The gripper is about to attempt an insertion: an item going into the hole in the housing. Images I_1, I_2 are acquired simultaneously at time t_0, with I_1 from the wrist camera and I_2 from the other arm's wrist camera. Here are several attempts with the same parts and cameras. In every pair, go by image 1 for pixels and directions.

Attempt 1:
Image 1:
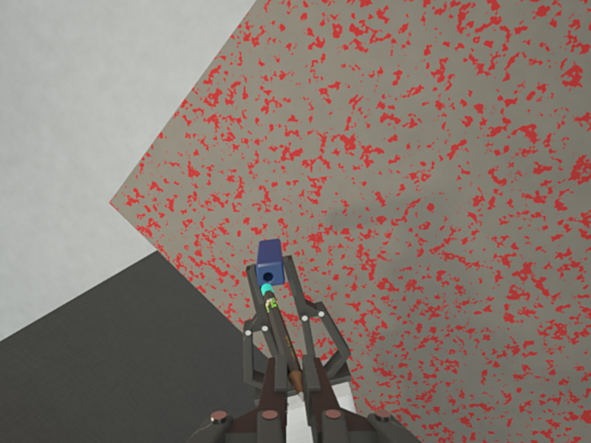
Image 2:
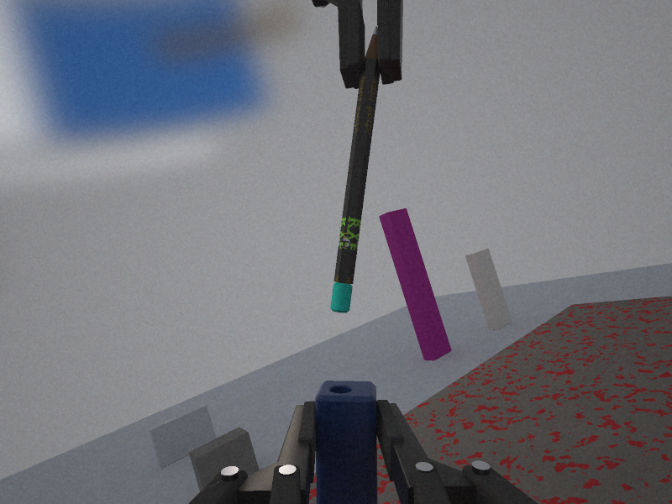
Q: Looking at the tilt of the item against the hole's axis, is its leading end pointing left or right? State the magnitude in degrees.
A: left, 7.8°

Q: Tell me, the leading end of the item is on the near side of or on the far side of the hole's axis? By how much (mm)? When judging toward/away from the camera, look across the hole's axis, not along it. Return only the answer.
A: near side, 4.0 mm

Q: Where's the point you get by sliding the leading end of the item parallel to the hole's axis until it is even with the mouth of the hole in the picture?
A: (267, 272)

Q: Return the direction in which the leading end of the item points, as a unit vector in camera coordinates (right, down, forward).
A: [-0.21, -0.20, 0.96]

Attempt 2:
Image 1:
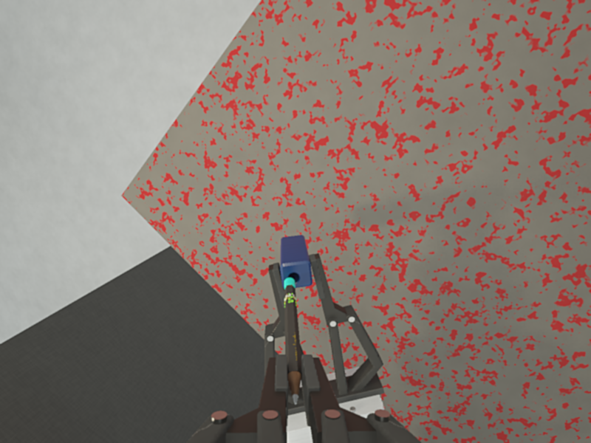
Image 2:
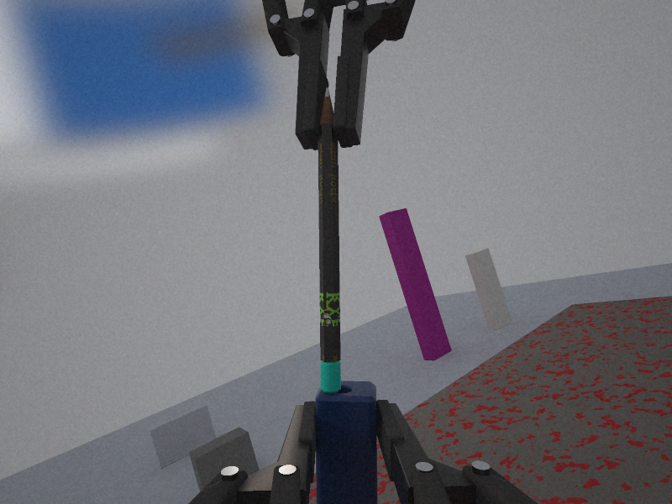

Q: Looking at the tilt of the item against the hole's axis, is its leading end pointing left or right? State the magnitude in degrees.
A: 0.0°

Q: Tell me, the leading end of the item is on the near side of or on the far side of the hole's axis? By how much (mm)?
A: far side, 2.9 mm

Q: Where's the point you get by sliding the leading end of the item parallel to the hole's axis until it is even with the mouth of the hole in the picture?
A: (289, 282)

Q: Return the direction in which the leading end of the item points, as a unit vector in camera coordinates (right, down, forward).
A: [-0.04, -0.25, 0.97]
